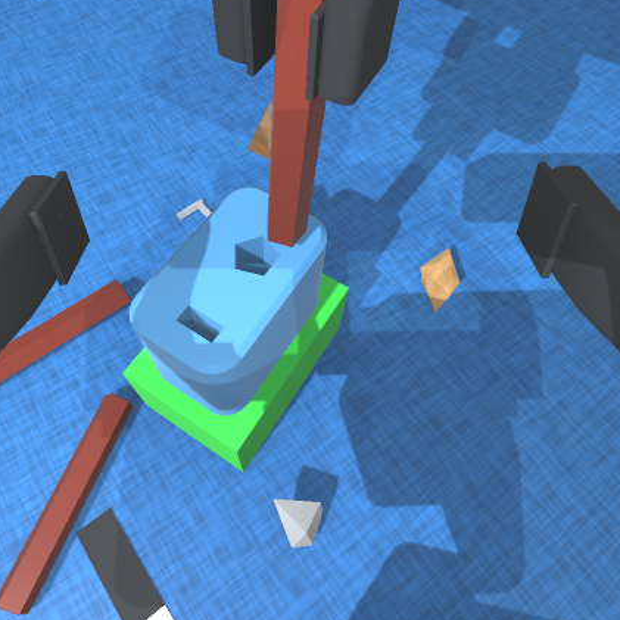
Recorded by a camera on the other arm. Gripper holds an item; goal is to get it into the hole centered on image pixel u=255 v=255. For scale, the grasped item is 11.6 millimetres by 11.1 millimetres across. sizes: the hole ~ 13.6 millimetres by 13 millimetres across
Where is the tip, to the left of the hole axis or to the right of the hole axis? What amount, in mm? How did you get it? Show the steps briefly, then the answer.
Tip at (284, 231), hole at (255, 255)
Gap along the axis ≈ 4.4 mm
Pushed straight in, it lands at (284, 240)
Its miss has a component of 29.5 px right
Scale that way ≈ 3.47 px/mm
Offset = 29.5 / 3.47 = 8.5 mm
Answer: right, 8.5 mm

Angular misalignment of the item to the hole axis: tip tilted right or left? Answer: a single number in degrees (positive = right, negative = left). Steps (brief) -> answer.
Tip at (284, 231)
50 mm back along its center line: (299, 80)
If it were straight, that would be at (288, 84)
The difference has a component of 11.2 px right
At about 5.01 px/mm, that's 11.2 / 5.01 = 2.2 mm
Its back end leans asin(2.2 / 50) = 3° that way, so its tip points left
Answer: -3

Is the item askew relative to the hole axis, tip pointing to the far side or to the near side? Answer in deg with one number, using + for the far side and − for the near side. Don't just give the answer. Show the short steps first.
If it were straight, the item would be seen about 35° from end-on
It's seen about 37° from end-on
Its back end leans 37 - 35 = 2° to the far side, so its tip points to the near side
Answer: -2

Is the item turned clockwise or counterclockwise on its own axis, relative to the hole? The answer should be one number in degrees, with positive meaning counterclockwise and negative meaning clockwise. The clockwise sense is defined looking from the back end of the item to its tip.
-1

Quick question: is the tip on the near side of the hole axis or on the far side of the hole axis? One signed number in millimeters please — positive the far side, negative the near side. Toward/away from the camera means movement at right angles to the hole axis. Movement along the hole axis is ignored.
5.2

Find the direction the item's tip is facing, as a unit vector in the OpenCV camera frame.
[-0.07, 0.50, 0.86]
